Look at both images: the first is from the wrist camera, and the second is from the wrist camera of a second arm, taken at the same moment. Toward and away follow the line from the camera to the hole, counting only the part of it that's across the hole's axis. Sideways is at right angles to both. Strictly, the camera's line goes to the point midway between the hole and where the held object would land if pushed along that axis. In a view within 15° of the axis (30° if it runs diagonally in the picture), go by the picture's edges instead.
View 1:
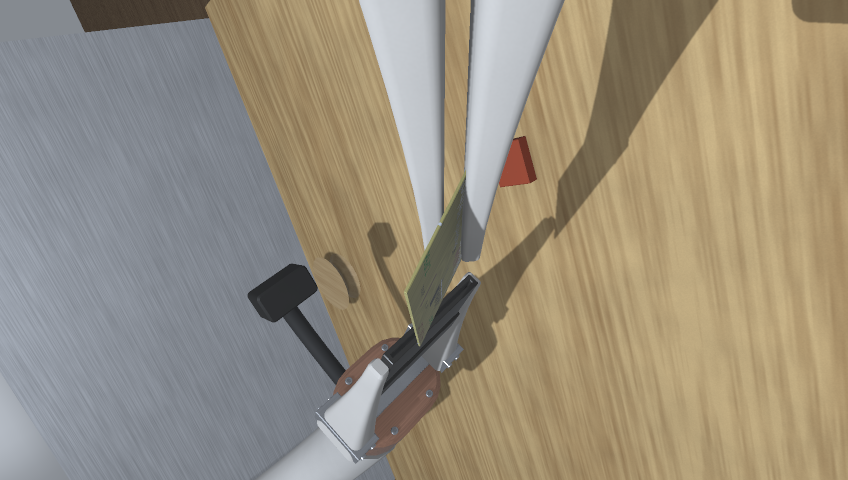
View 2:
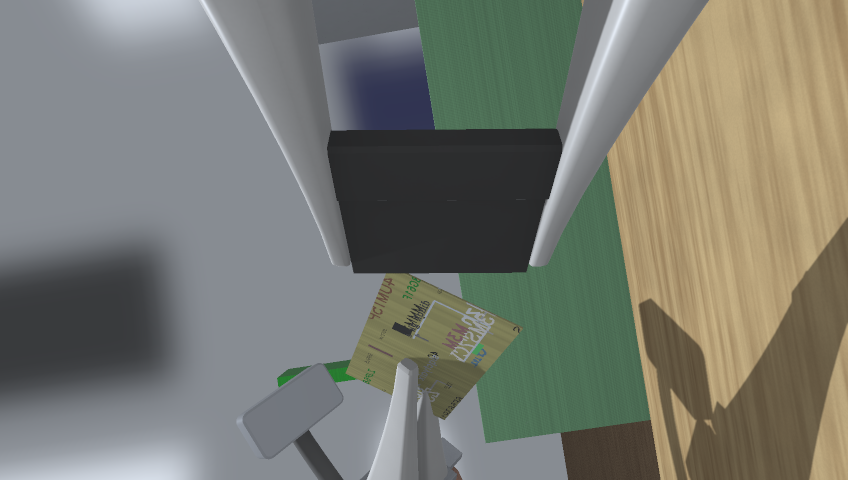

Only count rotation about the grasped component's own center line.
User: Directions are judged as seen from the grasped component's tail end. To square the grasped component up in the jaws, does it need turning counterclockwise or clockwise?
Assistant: counterclockwise

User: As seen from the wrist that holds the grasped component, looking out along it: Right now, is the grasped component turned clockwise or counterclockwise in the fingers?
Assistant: clockwise

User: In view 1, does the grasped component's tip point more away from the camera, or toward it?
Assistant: away

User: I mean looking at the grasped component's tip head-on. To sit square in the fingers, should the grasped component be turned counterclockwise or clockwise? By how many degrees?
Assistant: 26° clockwise
